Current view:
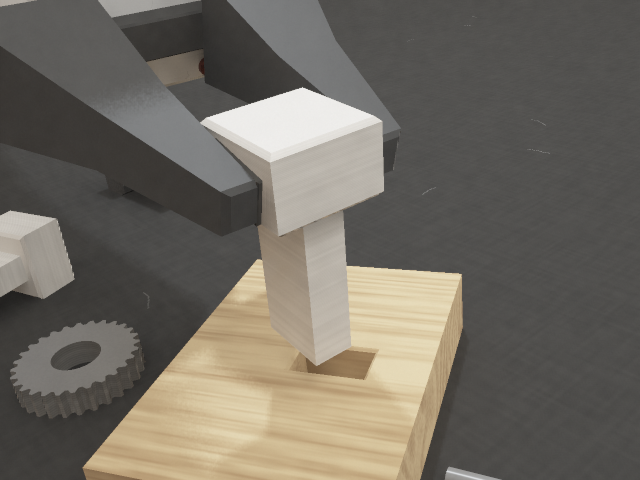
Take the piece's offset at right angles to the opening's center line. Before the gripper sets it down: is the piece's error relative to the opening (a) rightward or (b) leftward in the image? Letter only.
b
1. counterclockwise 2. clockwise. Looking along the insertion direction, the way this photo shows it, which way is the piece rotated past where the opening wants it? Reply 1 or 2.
2
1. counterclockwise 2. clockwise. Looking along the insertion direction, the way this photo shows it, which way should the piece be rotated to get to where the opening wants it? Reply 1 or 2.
1
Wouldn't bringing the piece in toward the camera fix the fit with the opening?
No
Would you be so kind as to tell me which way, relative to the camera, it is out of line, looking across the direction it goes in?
Toward the camera
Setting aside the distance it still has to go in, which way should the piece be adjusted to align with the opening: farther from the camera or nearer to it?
Farther
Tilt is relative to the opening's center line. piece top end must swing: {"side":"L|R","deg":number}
{"side":"L","deg":2}
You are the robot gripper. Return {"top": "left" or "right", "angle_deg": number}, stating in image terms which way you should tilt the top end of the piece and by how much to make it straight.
{"top": "left", "angle_deg": 2}
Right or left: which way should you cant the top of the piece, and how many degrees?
Left, 2 degrees
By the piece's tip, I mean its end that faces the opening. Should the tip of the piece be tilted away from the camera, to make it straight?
No
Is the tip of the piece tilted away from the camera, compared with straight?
Yes
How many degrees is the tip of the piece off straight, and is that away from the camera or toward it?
5°, away from the camera
